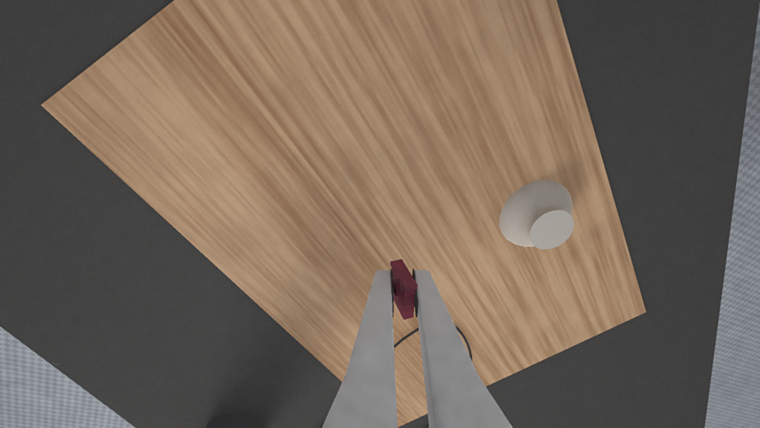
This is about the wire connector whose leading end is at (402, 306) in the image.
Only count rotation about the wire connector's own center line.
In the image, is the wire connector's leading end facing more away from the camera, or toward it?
Away
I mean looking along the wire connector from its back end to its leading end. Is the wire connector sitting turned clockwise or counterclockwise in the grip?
Counterclockwise
